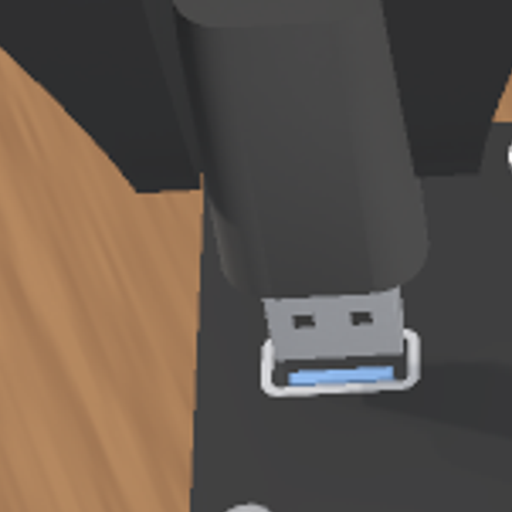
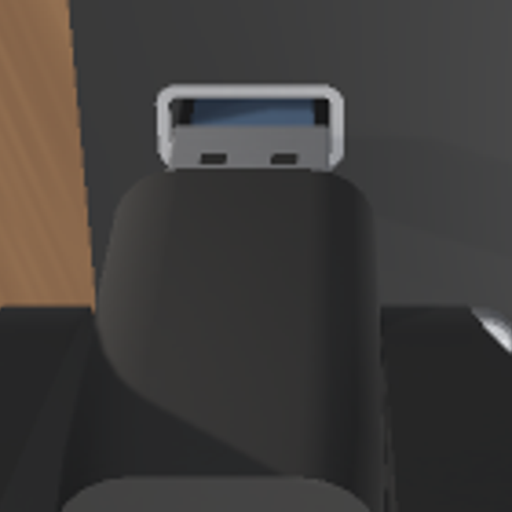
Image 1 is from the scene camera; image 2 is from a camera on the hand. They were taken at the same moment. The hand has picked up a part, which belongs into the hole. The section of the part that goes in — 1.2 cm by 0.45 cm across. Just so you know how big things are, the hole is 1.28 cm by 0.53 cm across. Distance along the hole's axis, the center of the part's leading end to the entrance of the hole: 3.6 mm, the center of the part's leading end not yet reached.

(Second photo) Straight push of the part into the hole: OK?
Yes. It's lined up and straight, so guide it straight in.
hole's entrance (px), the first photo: (340, 362)
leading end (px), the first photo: (339, 340)
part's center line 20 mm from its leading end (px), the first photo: (315, 197)
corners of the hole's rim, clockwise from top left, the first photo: (272, 344), (408, 336), (408, 380), (271, 388)
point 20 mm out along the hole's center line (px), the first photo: (316, 222)
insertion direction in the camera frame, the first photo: [0.07, 0.60, 0.80]
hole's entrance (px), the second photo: (250, 127)
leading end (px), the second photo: (252, 150)
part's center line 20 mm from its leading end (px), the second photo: (240, 287)
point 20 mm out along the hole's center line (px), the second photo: (238, 257)
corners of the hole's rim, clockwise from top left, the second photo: (168, 97), (331, 97), (331, 157), (171, 157)
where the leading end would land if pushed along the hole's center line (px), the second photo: (254, 130)
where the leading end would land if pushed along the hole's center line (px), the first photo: (343, 364)
